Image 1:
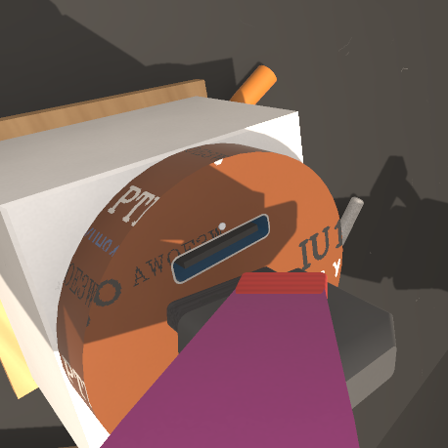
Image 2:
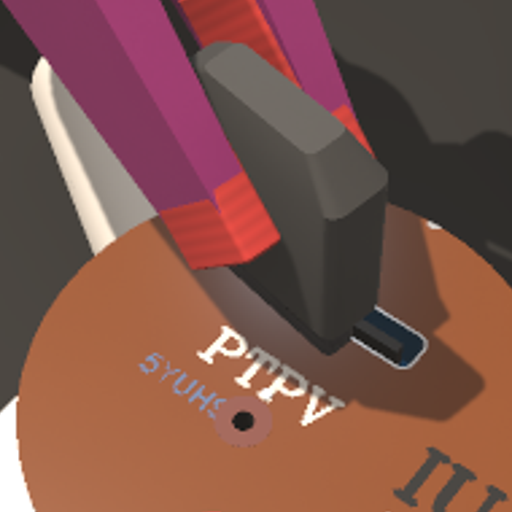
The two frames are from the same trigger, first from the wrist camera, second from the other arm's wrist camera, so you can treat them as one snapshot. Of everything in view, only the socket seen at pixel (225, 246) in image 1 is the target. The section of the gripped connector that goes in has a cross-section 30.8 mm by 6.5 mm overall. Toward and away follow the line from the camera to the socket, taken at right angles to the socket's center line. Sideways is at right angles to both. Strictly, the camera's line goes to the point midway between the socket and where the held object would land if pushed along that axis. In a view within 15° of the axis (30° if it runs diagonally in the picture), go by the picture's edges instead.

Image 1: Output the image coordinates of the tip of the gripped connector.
(222, 293)
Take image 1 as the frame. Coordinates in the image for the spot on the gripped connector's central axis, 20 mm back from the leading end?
(271, 326)
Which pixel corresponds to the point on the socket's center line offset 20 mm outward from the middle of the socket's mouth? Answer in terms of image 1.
(273, 270)
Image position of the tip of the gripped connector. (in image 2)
(279, 291)
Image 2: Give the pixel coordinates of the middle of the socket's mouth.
(342, 309)
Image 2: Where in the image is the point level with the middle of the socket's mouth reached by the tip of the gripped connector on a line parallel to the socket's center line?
(278, 316)
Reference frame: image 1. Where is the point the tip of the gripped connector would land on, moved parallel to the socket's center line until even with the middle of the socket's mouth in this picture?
(205, 283)
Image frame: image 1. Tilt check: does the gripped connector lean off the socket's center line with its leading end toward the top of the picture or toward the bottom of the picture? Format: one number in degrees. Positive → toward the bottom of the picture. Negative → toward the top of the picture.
-1
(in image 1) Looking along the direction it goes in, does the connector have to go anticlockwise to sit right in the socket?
Yes
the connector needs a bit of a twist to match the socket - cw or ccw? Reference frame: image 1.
ccw
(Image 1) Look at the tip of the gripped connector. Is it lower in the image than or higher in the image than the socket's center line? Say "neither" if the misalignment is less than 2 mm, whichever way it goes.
Lower
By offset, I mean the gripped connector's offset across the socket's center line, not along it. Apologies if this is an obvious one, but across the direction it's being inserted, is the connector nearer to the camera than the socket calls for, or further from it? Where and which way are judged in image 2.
nearer
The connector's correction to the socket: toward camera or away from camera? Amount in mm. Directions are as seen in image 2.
Away from camera, 1.9 mm.
